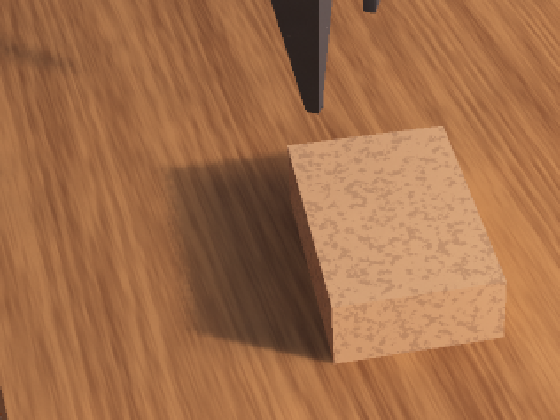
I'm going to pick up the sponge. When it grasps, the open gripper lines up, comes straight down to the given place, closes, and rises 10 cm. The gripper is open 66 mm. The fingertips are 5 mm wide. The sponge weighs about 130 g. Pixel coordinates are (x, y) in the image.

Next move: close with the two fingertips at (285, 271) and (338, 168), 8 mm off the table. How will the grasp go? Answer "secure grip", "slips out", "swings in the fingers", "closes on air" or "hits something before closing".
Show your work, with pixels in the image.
Way in: clear.
The fingers overlap it by 19 mm from their tips.
They meet a corner or a slope.
That's too steep for friction to hold.
Answer: slips out
